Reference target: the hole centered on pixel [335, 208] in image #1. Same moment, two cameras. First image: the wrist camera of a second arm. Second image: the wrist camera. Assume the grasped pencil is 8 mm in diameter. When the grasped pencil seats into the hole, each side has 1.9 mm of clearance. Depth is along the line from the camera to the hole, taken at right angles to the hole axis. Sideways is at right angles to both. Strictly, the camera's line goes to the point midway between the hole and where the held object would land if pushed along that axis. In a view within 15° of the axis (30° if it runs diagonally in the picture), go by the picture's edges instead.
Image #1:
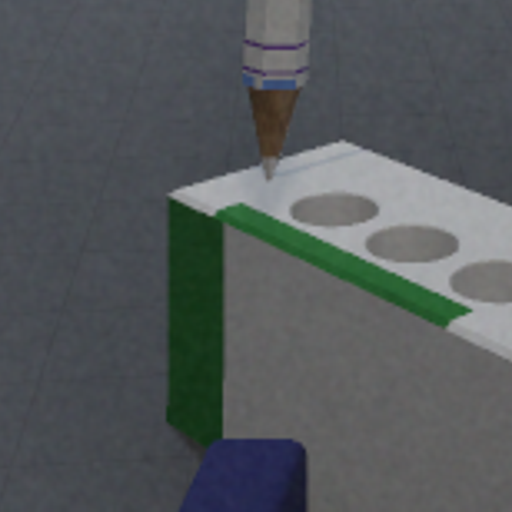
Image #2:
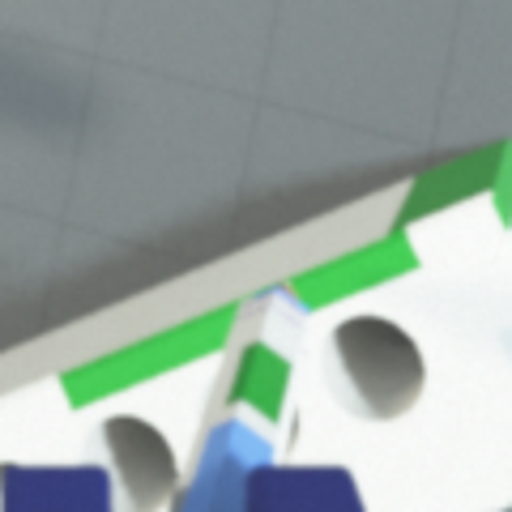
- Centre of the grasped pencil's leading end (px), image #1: (268, 180)
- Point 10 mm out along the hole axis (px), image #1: (336, 135)
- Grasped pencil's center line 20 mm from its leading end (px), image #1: (278, 21)
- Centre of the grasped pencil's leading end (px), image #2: (286, 285)
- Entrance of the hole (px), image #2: (371, 369)
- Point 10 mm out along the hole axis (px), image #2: (359, 398)
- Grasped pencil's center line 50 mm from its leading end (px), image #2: (225, 493)
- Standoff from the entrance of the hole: 8.0 mm
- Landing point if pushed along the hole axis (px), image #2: (298, 266)
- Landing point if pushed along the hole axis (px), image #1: (268, 241)

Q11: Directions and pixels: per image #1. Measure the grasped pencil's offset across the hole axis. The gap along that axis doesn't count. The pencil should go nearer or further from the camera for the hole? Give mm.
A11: Further, 10.1 mm.

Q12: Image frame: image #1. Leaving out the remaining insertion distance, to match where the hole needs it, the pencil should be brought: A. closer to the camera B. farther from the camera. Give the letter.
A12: B

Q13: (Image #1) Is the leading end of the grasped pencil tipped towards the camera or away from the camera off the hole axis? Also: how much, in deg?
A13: Towards, 5°

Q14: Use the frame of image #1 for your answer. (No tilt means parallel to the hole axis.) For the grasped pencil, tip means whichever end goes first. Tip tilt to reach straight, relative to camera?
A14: 5° away from the camera.

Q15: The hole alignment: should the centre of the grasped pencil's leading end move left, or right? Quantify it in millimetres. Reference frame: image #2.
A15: Right, 12.0 mm

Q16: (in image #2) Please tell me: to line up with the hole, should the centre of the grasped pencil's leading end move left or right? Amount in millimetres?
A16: Right, 12.0 mm
